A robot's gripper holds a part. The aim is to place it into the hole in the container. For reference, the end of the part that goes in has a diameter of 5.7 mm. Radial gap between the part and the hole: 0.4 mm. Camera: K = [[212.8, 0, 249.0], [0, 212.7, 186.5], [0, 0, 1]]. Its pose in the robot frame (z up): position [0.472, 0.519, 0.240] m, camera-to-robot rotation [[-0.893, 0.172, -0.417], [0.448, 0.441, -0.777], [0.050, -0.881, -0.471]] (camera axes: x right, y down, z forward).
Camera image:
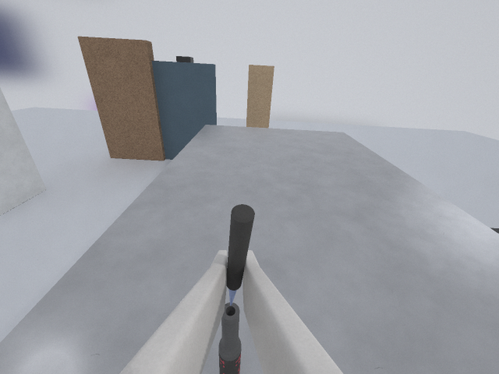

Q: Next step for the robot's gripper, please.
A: Swing the part's top 2 deg left and 15 deg away from the camera, pivoting on its tip. Move the part 2 mm toward the camera. Then slide it straight in.
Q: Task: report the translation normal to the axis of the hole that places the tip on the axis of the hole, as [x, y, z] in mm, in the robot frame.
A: [1.1, 2.2, 0.0]
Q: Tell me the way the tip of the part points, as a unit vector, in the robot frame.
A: [-0.06, -0.25, -0.97]
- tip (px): (230, 304)
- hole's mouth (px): (230, 310)
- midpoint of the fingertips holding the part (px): (235, 270)
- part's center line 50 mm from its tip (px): (235, 269)
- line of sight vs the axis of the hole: 32 deg
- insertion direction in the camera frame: [-0.05, 0.88, 0.47]
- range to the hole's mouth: 16.0 cm
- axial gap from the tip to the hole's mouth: 3 mm
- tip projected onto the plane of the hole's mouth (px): (230, 307)
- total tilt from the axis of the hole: 15 deg
